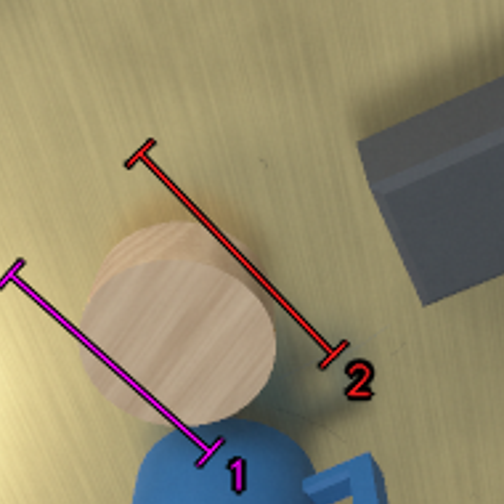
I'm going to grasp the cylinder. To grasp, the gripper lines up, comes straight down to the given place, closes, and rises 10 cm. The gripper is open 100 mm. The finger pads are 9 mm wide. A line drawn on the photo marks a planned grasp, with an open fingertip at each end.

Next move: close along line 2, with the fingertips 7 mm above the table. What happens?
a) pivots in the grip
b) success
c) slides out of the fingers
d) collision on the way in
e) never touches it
c
